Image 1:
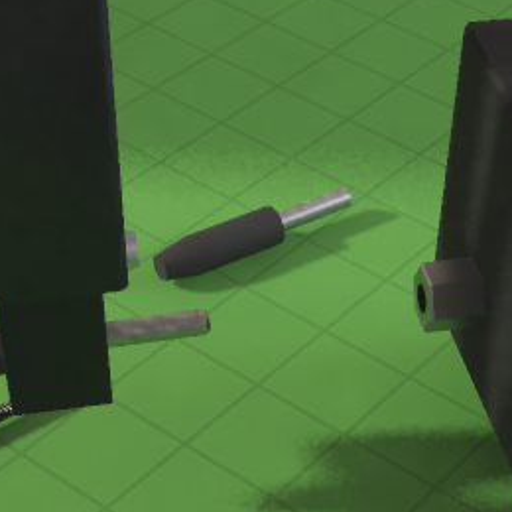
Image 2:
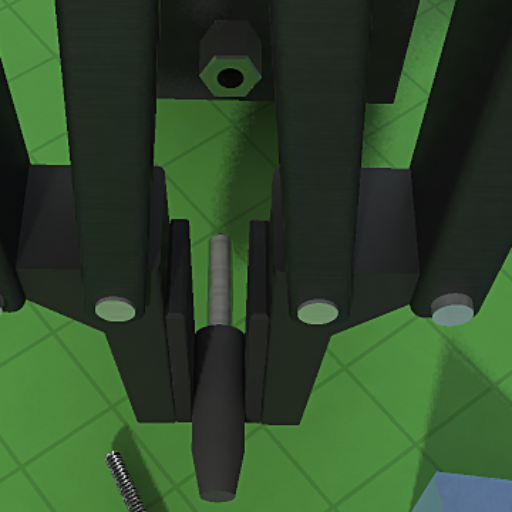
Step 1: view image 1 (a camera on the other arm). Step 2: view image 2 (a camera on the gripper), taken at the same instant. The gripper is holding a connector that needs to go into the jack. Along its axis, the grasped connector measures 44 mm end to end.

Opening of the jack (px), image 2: (230,78)
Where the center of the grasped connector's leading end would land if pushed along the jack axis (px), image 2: (223,79)
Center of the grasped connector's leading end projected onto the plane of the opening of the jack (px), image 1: (419,295)
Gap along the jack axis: 0.034 m
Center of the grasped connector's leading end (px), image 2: (220,238)
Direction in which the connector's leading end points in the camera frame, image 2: [0.01, -0.91, 0.41]
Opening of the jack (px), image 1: (421,298)
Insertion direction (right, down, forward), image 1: [0.97, -0.16, 0.20]
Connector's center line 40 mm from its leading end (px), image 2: (217,471)
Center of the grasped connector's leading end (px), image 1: (208,321)
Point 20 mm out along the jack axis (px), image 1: (299,313)
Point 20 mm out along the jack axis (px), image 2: (229,168)
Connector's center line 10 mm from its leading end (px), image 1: (144,329)
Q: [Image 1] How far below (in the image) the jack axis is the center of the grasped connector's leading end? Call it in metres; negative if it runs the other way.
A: 0.000
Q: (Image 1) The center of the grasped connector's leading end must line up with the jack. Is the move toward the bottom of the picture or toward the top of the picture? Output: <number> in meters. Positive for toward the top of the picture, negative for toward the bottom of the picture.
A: 0.000
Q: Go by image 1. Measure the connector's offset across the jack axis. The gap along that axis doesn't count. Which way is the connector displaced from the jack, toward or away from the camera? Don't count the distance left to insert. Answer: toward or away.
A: away
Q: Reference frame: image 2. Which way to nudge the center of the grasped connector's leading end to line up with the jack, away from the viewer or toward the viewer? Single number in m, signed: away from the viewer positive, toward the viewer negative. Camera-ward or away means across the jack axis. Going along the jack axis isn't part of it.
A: 0.000
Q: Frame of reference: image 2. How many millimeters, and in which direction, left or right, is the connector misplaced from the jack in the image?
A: 1 mm, left
